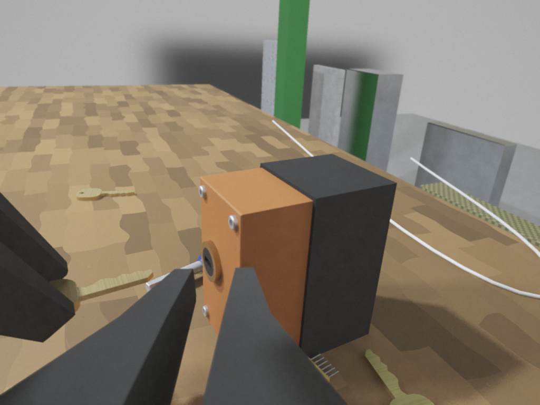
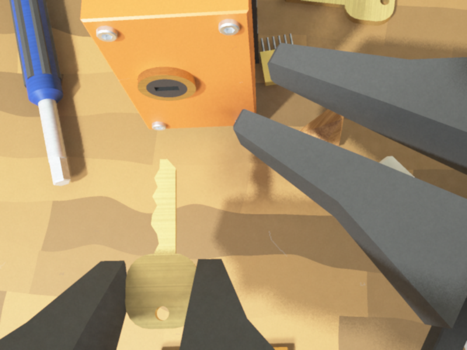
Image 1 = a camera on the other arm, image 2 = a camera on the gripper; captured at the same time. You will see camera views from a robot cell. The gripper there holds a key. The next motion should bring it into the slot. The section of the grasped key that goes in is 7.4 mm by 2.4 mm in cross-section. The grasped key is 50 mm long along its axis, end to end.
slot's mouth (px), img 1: [208, 261]
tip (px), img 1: [152, 272]
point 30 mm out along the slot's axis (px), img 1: [141, 278]
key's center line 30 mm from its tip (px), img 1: [75, 294]
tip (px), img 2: [164, 160]
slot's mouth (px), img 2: [166, 88]
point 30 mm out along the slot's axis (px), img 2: [164, 176]
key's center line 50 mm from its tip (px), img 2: [162, 327]
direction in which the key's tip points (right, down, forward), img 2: [-0.03, -0.97, 0.25]
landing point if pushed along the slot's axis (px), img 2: [165, 86]
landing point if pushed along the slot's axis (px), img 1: [207, 259]
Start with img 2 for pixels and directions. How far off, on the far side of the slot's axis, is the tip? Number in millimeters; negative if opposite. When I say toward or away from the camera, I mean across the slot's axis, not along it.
-1.2
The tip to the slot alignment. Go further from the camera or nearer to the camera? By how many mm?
further, 1.2 mm
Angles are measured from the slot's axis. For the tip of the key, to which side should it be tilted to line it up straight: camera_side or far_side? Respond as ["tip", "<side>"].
["tip", "far_side"]
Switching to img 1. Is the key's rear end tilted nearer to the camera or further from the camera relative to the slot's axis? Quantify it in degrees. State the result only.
further, 1 degree
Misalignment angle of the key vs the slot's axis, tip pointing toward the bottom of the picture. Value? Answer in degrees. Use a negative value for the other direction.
-2
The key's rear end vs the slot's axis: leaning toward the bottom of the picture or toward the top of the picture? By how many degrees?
down, 2 degrees
